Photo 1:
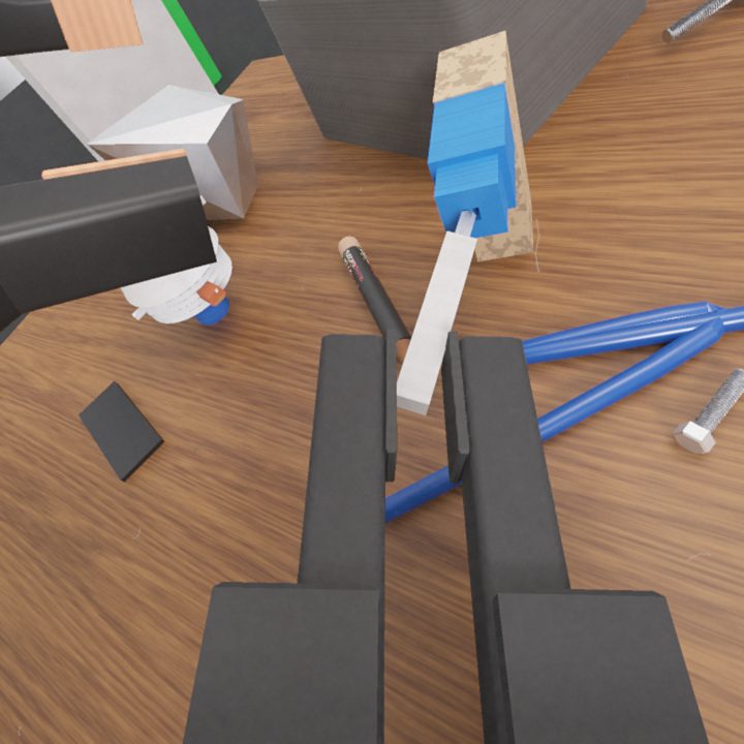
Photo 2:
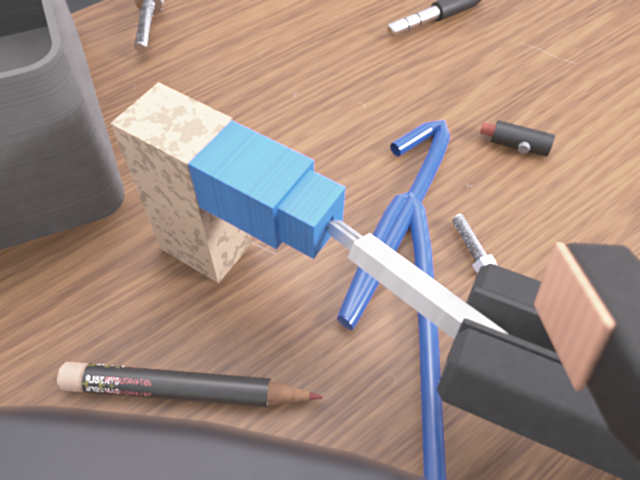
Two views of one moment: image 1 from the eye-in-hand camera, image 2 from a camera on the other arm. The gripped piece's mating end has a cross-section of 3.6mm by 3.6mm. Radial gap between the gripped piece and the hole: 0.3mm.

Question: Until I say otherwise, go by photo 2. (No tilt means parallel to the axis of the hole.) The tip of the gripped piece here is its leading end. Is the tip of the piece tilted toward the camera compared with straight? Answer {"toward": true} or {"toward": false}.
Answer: {"toward": false}

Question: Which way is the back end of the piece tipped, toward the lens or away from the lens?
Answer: Toward the lens

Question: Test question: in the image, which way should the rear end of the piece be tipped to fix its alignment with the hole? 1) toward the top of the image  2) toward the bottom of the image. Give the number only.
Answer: 1

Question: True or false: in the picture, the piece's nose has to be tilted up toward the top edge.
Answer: False

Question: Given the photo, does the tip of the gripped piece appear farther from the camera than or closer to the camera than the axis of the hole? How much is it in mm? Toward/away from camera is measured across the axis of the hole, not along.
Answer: 1 mm closer

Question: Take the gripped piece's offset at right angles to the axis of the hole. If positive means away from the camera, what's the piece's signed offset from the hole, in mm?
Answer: -1 mm

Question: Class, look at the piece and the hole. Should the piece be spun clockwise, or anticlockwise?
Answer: anticlockwise

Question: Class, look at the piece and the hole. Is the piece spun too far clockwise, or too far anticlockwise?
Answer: clockwise
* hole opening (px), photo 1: (472,215)
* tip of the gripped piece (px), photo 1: (469,213)
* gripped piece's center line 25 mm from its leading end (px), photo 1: (446,287)
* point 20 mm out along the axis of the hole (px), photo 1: (469,272)
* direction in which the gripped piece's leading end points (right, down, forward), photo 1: [0.30, -0.83, 0.46]
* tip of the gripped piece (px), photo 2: (329,223)
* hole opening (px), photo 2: (329,224)
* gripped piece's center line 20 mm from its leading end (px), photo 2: (386,266)
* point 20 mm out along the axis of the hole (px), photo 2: (393,257)
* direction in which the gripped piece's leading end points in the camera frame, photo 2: [-0.73, -0.57, 0.38]
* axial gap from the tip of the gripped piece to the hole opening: 0 mm
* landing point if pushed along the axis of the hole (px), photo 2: (328,223)
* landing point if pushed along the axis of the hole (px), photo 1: (469,212)

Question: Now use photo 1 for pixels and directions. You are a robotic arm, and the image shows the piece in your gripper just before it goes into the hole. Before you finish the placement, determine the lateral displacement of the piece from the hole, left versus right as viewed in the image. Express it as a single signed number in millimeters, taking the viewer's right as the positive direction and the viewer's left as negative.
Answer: -1 mm

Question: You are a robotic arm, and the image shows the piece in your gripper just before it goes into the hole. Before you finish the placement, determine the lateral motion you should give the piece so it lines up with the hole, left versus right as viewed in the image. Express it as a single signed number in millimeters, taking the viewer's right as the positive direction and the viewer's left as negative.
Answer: +1 mm
